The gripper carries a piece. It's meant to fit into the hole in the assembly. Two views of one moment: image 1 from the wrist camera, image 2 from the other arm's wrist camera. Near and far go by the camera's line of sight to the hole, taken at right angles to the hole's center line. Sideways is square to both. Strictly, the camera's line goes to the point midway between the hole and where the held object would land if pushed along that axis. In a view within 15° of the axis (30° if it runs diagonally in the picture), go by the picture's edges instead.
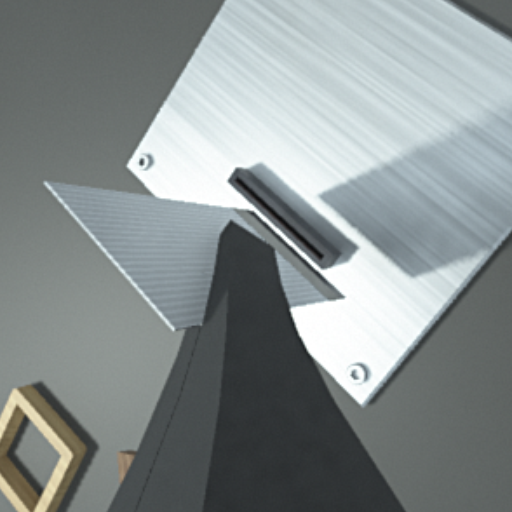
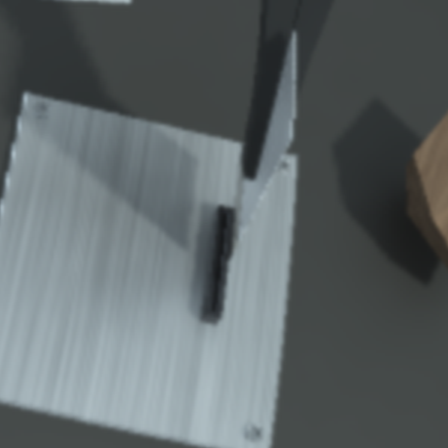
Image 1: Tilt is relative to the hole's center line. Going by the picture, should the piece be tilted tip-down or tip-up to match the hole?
tip-up

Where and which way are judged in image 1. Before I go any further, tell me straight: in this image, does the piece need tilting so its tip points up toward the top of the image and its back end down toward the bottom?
Yes

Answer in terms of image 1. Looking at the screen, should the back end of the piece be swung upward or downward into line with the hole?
downward

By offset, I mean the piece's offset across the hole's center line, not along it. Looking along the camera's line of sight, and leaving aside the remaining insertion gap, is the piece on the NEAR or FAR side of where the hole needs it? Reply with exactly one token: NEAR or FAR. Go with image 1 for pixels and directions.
NEAR

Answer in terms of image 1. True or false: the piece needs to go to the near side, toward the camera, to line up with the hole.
False

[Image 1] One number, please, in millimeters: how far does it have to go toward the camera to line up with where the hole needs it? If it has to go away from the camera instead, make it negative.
-8.1 mm

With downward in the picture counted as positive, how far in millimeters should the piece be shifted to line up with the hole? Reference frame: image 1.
-8.3 mm

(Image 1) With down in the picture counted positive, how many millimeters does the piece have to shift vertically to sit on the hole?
-8.3 mm

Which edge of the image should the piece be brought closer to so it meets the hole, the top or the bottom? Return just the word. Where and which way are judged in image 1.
top

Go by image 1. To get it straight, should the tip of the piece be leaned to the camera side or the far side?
Lean it 3.3° to the camera side.

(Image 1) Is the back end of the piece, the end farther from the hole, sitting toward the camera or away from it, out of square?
Toward the camera
